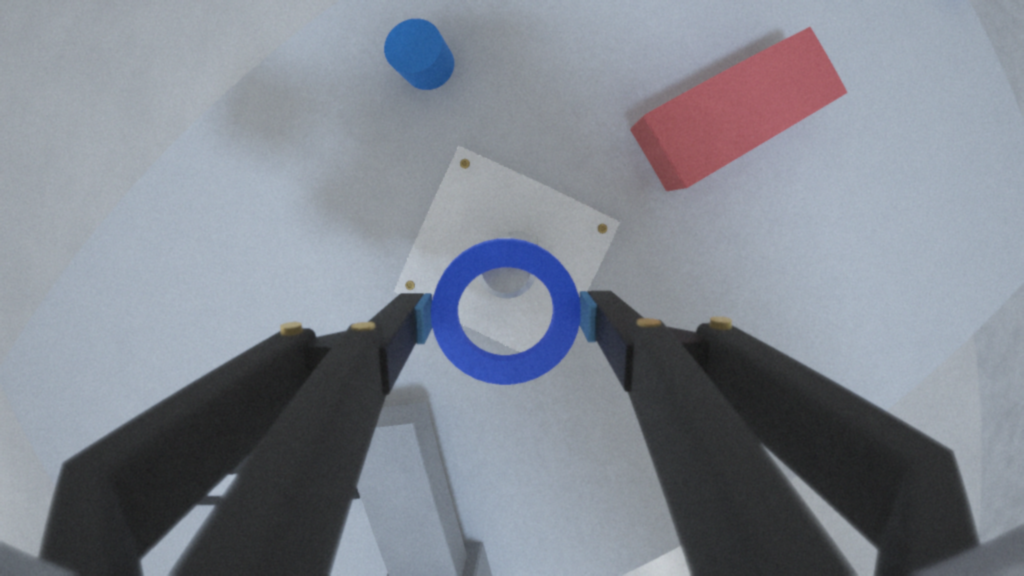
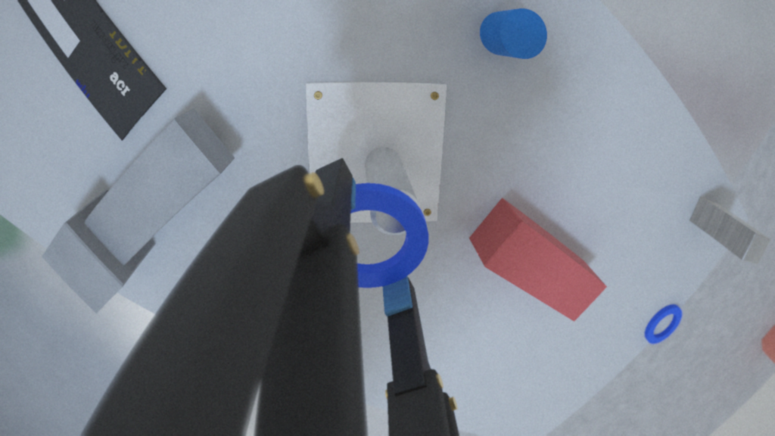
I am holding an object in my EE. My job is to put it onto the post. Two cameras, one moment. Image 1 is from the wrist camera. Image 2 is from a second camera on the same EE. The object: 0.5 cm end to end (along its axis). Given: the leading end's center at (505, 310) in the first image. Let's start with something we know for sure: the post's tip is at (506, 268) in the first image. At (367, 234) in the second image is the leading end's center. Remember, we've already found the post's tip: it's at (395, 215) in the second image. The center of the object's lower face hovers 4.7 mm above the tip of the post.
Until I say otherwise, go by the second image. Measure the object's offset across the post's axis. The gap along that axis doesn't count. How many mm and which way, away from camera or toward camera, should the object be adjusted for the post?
3.2 mm toward the camera.
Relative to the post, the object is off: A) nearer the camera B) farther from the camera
B
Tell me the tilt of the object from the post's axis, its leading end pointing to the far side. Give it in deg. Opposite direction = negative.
-7
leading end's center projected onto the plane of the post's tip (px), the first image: (506, 307)
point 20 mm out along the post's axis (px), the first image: (499, 277)
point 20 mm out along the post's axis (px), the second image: (403, 244)
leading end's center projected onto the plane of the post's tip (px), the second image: (367, 228)
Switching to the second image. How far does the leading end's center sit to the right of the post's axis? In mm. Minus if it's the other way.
-10.5
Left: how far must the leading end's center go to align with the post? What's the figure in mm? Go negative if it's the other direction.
-10.5
